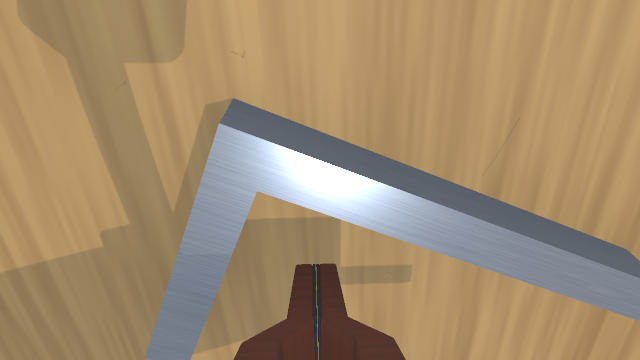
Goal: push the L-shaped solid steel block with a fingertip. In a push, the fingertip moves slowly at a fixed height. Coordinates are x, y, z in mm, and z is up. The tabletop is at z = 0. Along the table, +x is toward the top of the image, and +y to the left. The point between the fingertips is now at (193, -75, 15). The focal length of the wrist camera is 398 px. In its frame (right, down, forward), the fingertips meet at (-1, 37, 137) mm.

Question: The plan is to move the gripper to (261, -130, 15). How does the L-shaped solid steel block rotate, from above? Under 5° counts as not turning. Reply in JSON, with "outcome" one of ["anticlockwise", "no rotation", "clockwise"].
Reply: {"outcome": "no rotation"}

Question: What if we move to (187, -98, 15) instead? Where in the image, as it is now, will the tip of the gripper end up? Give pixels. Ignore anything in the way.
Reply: (381, 300)
